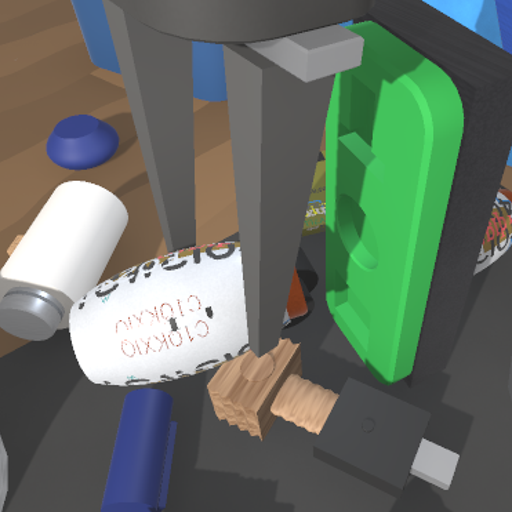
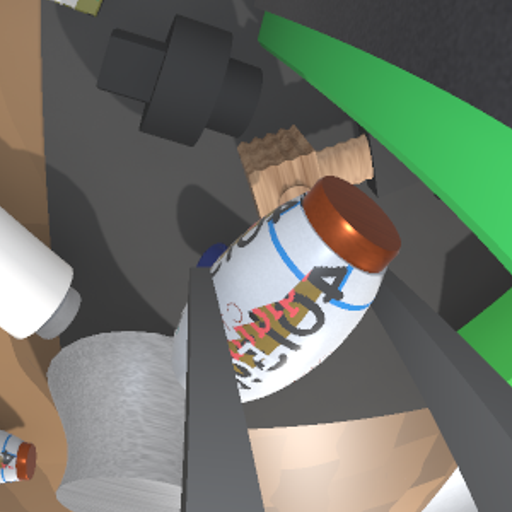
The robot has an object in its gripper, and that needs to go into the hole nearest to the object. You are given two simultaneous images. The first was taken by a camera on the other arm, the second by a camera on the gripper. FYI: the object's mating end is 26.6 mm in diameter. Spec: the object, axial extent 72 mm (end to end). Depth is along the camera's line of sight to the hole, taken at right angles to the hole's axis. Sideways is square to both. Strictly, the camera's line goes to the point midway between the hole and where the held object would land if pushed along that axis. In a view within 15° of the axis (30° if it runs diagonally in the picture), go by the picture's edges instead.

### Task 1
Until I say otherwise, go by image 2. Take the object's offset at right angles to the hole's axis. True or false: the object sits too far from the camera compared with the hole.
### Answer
True
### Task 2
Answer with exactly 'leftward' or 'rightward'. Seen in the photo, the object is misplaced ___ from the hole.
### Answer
leftward
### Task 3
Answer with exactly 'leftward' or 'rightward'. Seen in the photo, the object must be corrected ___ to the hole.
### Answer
rightward
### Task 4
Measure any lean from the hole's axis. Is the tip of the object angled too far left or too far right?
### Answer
Too far right
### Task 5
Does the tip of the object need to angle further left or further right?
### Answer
Further left
